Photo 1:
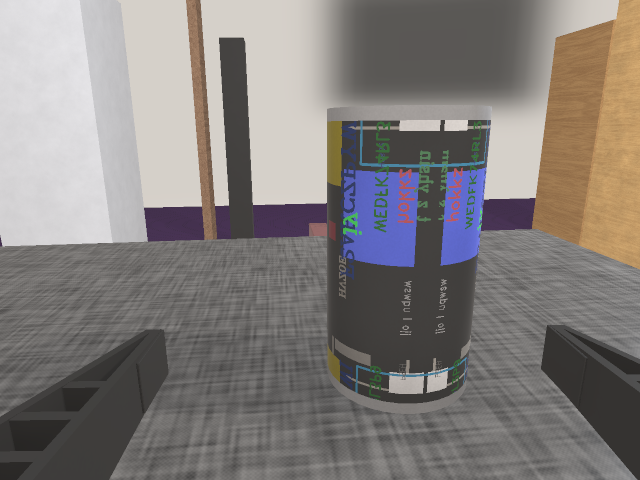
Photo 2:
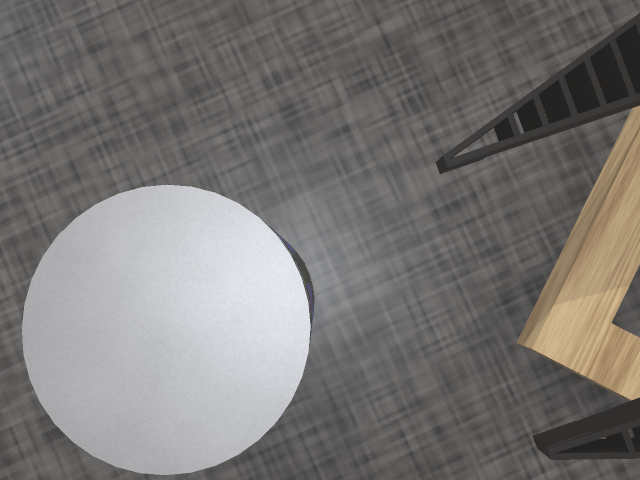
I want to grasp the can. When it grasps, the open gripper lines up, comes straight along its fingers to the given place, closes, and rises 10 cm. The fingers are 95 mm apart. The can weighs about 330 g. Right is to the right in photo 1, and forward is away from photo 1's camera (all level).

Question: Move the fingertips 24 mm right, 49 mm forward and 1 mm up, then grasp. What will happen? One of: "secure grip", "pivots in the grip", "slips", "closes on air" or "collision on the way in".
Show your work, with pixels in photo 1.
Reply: Open fingertips: (278, 278) and (540, 275)
Their height above the table: 62 mm
Way in: clear.
Between the pads: nothing. They close 6 mm short of it.
Answer: closes on air

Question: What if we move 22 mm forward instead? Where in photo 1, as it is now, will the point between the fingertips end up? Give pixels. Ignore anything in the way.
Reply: (350, 312)

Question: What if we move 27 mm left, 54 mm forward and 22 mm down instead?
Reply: (273, 331)

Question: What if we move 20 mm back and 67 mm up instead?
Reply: (372, 47)

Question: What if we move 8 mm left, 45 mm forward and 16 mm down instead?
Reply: (324, 326)

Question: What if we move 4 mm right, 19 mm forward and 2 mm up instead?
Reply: (363, 310)

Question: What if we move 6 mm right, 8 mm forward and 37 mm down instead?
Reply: (372, 448)

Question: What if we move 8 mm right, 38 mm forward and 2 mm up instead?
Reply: (369, 286)

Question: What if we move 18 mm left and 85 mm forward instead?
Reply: (299, 252)
